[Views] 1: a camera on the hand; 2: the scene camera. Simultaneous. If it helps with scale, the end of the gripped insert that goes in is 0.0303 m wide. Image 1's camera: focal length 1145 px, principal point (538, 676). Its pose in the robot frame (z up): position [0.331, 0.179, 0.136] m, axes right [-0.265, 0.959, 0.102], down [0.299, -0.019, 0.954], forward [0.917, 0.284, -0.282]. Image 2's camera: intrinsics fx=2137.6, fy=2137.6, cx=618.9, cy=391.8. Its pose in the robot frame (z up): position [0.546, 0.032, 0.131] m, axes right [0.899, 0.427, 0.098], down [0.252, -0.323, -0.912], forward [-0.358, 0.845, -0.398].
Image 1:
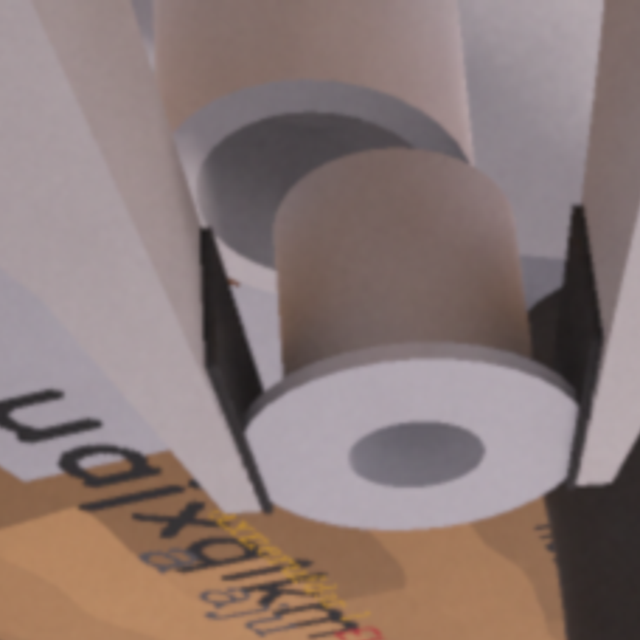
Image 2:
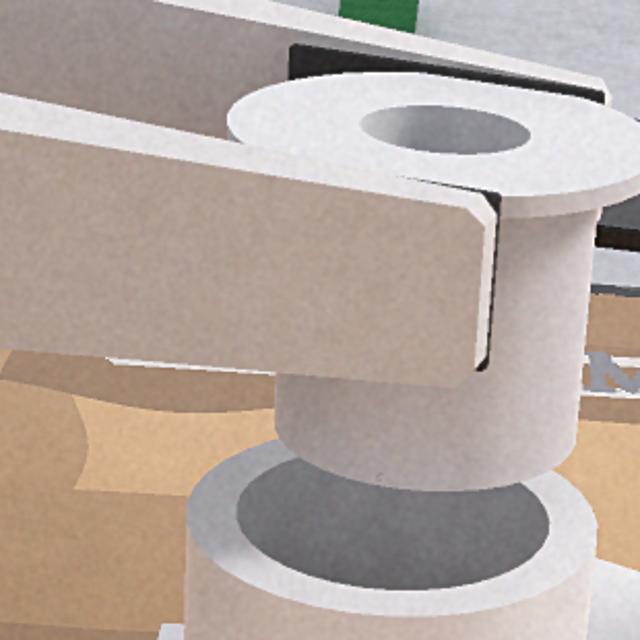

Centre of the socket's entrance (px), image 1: (320, 203)
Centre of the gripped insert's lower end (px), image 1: (396, 236)
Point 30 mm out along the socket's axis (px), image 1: (332, 413)
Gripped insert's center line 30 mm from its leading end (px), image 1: (416, 449)
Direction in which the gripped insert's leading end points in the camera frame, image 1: [-0.12, -0.95, 0.29]
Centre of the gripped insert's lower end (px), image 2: (426, 425)
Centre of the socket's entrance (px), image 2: (394, 513)
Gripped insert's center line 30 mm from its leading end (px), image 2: (444, 138)
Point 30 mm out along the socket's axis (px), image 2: (412, 224)
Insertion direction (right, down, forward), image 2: [-0.10, 0.91, 0.40]
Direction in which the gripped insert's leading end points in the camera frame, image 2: [-0.09, 0.92, 0.38]
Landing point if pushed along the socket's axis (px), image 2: (422, 475)
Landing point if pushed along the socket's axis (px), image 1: (393, 199)
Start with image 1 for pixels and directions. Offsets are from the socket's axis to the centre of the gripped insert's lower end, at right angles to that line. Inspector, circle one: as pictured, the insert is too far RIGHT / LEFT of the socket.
Right
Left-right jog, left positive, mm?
9 mm
